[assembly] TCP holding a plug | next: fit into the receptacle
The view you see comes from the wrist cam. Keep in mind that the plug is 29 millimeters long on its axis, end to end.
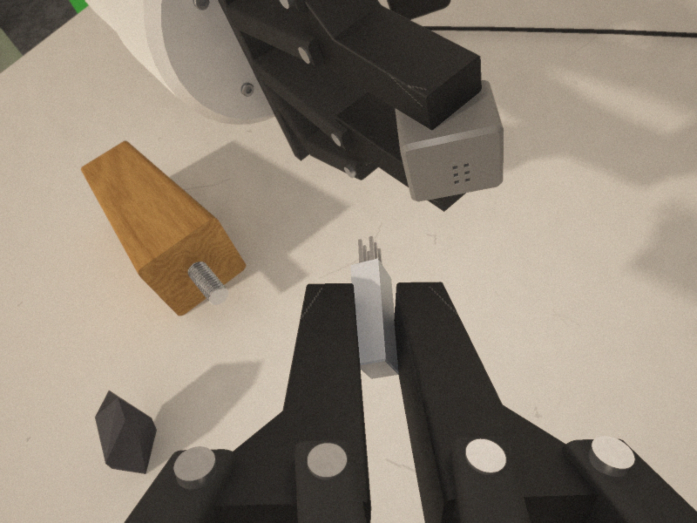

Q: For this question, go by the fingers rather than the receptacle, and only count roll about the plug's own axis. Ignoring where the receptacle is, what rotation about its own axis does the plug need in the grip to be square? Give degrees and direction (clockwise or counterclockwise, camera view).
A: 23.6° clockwise
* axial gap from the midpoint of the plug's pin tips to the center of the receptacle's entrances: 16.1 mm
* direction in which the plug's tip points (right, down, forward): [-0.03, -0.84, 0.54]
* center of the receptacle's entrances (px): (461, 174)
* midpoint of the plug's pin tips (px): (369, 244)
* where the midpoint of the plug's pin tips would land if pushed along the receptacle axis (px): (366, 189)
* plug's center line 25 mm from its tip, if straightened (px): (376, 350)
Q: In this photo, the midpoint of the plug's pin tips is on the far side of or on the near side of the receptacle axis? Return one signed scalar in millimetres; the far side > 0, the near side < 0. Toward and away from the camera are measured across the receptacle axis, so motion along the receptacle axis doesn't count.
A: +0.1
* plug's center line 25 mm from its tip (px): (376, 350)
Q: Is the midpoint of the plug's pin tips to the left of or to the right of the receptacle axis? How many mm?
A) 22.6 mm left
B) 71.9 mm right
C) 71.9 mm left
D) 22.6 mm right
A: A
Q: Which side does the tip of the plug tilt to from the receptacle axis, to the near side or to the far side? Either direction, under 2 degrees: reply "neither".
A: neither
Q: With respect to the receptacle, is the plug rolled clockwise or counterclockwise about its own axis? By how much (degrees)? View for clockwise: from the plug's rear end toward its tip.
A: counterclockwise, 7.7 degrees
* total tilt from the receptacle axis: 0.0 degrees
